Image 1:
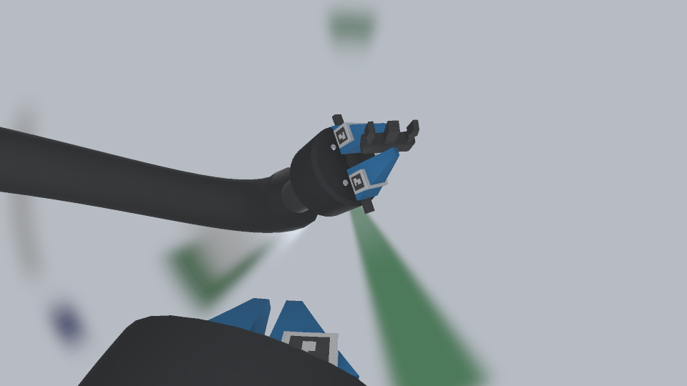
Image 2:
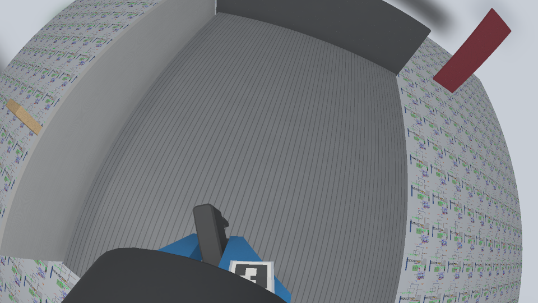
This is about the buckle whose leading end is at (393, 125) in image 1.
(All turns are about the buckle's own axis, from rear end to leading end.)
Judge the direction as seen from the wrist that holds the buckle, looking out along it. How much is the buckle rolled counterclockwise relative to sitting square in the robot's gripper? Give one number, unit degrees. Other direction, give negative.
14.5
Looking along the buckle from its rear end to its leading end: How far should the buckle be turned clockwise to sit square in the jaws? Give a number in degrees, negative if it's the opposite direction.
14.5
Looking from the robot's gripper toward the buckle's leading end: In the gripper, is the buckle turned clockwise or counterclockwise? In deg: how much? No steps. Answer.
counterclockwise, 14.5°
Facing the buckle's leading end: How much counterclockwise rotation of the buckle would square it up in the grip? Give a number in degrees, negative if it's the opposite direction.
14.5
